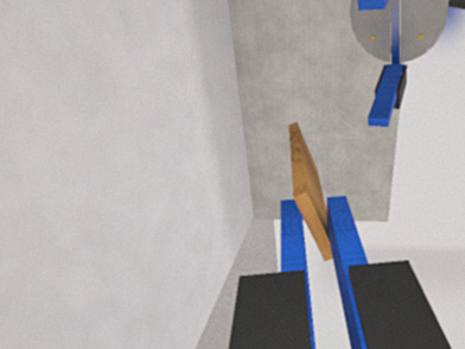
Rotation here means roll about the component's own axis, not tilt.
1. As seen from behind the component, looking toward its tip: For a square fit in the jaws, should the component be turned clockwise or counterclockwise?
Clockwise
